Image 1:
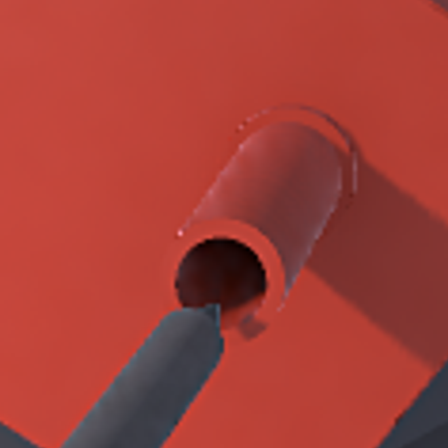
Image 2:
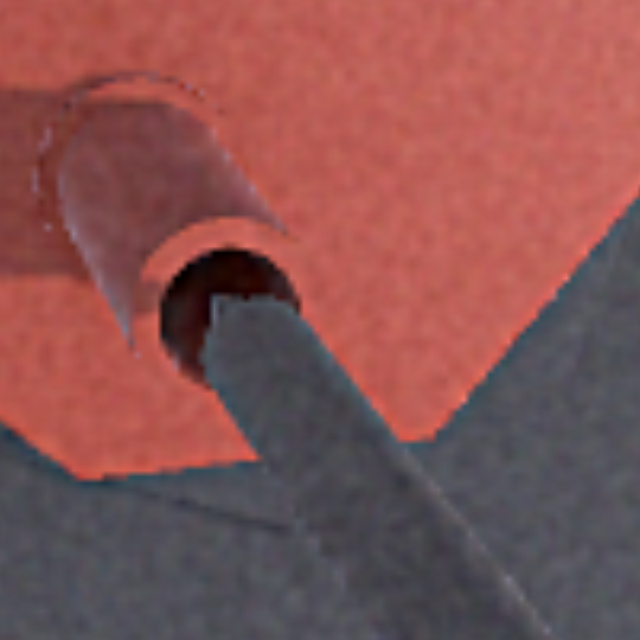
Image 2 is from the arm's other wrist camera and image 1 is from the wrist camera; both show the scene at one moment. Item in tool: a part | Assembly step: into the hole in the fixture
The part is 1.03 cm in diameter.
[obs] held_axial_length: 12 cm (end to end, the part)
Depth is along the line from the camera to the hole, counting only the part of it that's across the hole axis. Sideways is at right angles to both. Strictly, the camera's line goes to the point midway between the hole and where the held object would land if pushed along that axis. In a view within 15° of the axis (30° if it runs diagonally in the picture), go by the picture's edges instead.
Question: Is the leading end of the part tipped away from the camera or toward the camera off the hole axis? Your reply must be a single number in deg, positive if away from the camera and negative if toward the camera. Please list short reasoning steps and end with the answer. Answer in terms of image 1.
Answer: Leading end at (216, 306)
30 mm back along its center line: (156, 387)
If it were straight, that would be at (161, 396)
The difference has a component of 5.6 px toward the camera
At about 6.93 px/mm, that's 5.6 / 6.93 = 0.8 mm
Its tail end leans asin(0.8 / 30) = 2° that way, so its leading end points away from the camera
So: 2
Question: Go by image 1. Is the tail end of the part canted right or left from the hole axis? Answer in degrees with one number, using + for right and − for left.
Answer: -2
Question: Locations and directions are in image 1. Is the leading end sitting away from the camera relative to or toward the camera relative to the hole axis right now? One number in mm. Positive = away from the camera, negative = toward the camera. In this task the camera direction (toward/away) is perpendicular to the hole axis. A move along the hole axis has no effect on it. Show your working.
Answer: Image 1: leading end at (216, 306), hole at (220, 284)
Image 2: leading end at (218, 299), hole at (231, 321)
Let g be the gap along the axis, d the offset away from image 1's camera, and s the offset to the right in image 1
s ≈ 1.2 mm
In image 1 it looks 2.9 mm out along the axis: 0.42 g + 0.91 d - 0.01 s = 2.9
In image 2 it looks -2.2 mm out along the axis: 0.36 g - 0.83 d - 0.43 s = -2.2
Solving: g = 1.3 mm, d = 2.6 mm
So: 2.6
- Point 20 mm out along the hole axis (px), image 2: (278, 395)
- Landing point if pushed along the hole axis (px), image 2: (216, 295)
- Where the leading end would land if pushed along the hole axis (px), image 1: (218, 303)
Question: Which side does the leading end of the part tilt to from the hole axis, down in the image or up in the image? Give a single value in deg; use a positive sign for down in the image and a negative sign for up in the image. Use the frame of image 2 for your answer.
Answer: -2
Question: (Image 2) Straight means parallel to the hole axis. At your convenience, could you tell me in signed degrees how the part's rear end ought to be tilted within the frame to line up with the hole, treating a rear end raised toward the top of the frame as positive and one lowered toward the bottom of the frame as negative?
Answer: +2°
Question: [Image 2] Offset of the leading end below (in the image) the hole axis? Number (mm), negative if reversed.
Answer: -2.6
